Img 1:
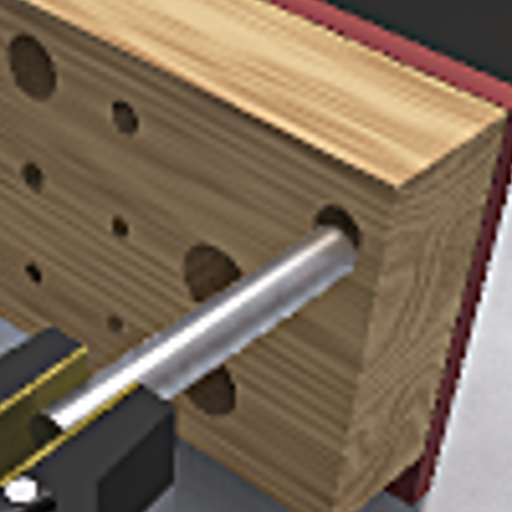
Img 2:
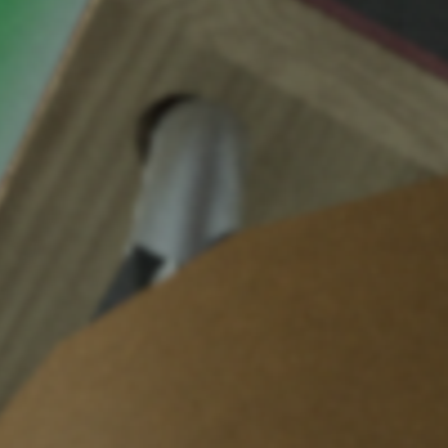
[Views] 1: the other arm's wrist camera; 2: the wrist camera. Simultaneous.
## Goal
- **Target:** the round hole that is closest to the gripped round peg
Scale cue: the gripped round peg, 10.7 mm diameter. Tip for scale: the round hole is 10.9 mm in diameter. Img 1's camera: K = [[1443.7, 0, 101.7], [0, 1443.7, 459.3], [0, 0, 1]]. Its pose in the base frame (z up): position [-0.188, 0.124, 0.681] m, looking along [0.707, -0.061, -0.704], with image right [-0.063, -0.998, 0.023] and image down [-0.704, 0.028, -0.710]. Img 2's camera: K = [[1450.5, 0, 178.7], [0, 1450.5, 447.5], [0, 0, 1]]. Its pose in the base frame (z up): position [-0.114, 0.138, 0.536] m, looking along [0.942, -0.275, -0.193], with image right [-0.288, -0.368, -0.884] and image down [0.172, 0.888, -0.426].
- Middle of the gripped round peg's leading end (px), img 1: (333, 250)
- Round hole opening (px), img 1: (337, 232)
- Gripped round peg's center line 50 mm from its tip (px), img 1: (154, 371)
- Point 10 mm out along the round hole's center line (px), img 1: (304, 254)
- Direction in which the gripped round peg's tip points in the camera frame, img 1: [0.70, -0.49, 0.52]
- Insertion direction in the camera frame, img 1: [0.70, -0.49, 0.52]
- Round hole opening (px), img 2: (182, 139)
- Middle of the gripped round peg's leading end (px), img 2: (202, 145)
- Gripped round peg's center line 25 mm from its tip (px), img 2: (185, 241)
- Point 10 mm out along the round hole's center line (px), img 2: (174, 173)
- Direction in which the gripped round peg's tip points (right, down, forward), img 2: [0.08, -0.54, 0.84]
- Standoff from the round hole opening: 0.3 cm
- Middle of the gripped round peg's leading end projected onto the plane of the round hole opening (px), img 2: (203, 136)
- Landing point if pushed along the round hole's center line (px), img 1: (342, 244)

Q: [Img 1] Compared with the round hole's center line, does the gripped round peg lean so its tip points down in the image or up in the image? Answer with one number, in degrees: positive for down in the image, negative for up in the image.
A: 0

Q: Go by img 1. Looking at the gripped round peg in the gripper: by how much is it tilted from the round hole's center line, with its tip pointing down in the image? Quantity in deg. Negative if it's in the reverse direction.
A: 0

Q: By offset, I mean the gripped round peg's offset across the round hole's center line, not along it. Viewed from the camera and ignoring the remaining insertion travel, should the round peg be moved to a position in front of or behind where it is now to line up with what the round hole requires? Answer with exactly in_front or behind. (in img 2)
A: behind

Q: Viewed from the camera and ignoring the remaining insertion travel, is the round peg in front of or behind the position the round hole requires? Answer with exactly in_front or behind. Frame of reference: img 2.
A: in_front
